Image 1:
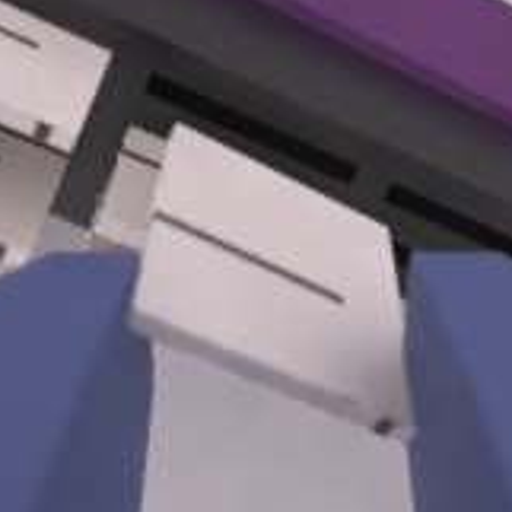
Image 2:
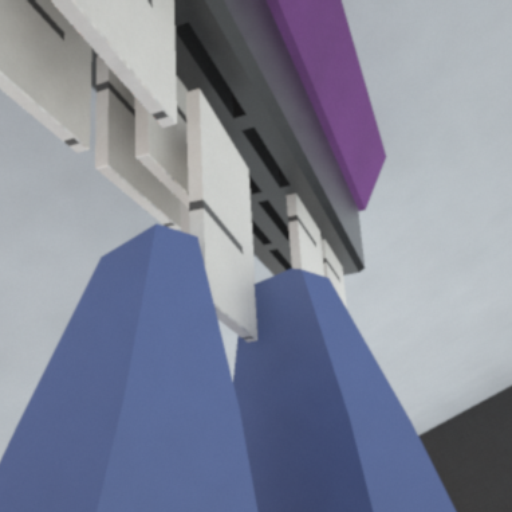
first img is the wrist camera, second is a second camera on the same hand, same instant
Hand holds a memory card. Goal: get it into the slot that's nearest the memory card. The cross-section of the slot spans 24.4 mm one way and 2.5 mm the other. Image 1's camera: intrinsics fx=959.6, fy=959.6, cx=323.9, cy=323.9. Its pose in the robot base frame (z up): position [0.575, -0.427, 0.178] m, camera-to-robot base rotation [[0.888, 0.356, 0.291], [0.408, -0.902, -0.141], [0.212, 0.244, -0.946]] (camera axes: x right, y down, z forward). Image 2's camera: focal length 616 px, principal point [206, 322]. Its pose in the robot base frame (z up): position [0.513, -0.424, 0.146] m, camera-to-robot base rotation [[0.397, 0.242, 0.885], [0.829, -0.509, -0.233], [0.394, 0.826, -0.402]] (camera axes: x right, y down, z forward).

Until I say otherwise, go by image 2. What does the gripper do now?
Twist the memory card 3° anticlockwise, as seen from its tail end. Shift the memory card 0.6 mm to the left and 3.5 mm toward the viewer. Then slide it straight in.

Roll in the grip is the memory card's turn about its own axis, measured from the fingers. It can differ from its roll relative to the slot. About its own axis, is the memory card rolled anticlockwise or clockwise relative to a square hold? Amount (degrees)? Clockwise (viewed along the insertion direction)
Clockwise, 28°
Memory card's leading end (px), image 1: [281, 184]
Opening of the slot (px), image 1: [254, 130]
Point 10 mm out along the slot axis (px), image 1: [252, 172]
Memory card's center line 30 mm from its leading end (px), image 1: [277, 365]
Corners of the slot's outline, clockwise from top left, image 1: [151, 71], [360, 167], [349, 185], [142, 92]
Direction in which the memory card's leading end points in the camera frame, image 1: [-0.03, -0.57, 0.82]
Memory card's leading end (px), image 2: [220, 133]
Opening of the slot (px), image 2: [213, 75]
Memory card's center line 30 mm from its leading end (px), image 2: [228, 310]
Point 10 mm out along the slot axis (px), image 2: [216, 130]
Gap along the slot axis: 8.3 mm
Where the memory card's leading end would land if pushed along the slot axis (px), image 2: [218, 89]
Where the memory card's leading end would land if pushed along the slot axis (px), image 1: [281, 149]

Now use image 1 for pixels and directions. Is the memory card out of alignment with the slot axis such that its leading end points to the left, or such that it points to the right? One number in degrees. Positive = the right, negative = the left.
0
